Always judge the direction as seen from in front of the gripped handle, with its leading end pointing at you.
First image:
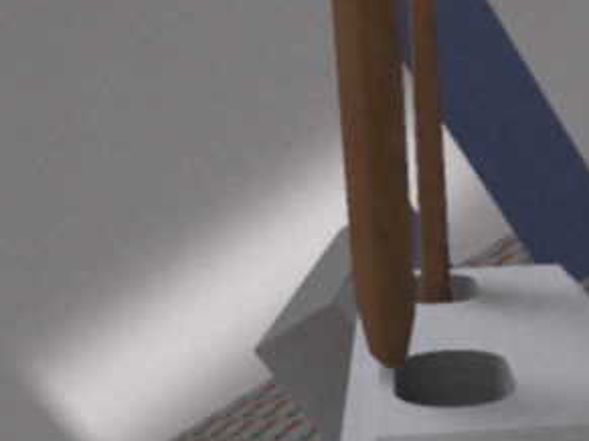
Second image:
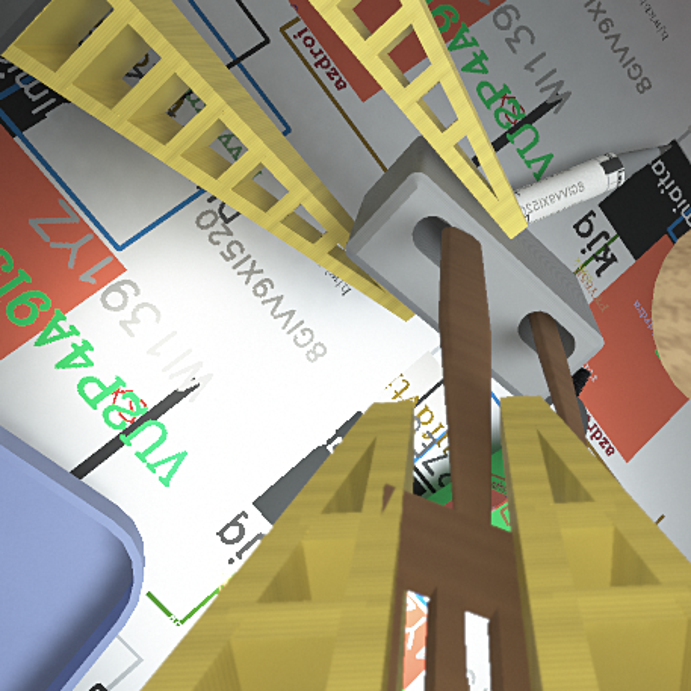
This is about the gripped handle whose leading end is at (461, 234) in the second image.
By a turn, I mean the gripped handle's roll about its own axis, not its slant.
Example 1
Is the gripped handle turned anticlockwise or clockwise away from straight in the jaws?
Anticlockwise

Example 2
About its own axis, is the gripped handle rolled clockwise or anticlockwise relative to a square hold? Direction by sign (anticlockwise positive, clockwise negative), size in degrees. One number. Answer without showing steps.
+28.4
